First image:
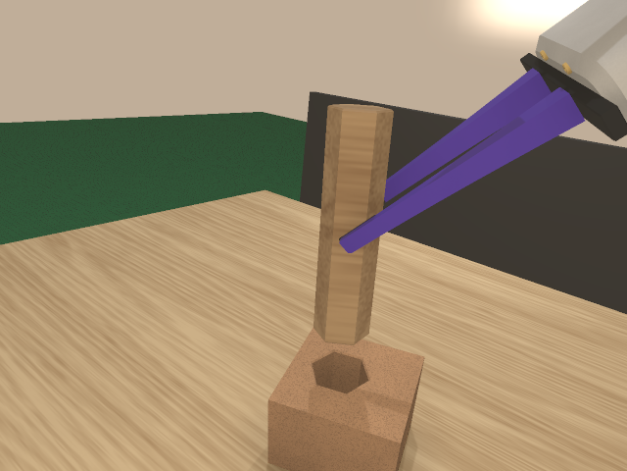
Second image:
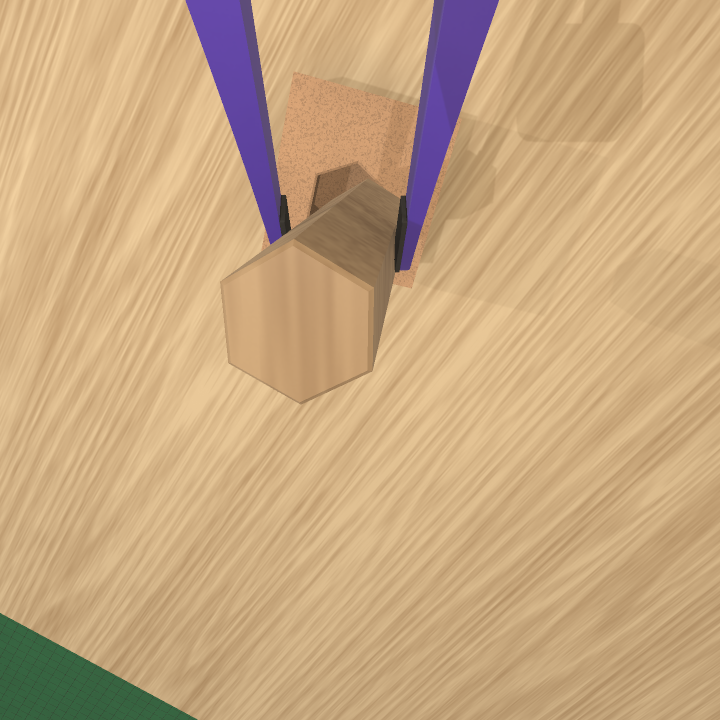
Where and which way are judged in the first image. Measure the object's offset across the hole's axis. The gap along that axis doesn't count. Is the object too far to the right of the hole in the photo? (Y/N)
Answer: N
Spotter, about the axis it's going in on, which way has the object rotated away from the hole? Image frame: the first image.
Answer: Counterclockwise
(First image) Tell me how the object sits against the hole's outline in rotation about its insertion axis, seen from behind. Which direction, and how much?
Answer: Counterclockwise, 14 degrees
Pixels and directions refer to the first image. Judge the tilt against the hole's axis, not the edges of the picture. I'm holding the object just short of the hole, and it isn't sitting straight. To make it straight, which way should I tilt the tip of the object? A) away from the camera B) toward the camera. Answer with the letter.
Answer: A
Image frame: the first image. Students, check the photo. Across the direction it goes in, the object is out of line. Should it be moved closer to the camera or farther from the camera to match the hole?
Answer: Farther
